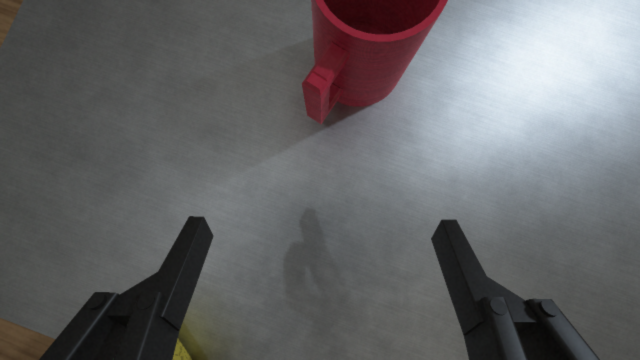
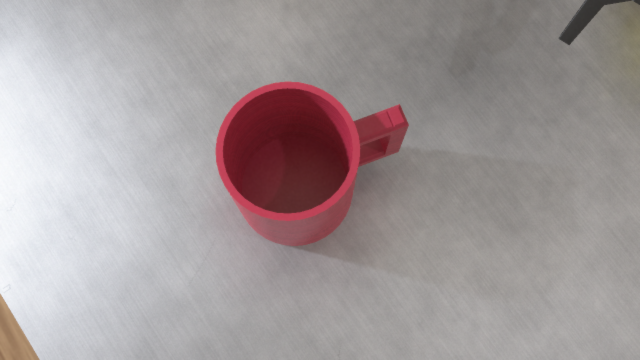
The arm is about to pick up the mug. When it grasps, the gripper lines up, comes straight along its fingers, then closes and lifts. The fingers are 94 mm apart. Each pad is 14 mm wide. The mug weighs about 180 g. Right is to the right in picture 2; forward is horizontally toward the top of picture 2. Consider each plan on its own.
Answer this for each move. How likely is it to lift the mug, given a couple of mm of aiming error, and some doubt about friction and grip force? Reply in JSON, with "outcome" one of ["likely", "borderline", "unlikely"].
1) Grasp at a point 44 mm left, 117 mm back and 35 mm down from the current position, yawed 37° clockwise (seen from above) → {"outcome": "unlikely"}
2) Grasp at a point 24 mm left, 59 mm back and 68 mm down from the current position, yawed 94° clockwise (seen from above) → {"outcome": "unlikely"}
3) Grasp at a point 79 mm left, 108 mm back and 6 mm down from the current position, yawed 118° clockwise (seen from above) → {"outcome": "unlikely"}
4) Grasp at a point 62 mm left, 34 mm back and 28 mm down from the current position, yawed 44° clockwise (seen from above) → {"outcome": "likely"}
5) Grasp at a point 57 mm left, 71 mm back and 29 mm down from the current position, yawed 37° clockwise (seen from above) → {"outcome": "likely"}
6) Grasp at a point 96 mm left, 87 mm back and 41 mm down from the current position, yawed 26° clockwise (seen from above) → {"outcome": "likely"}
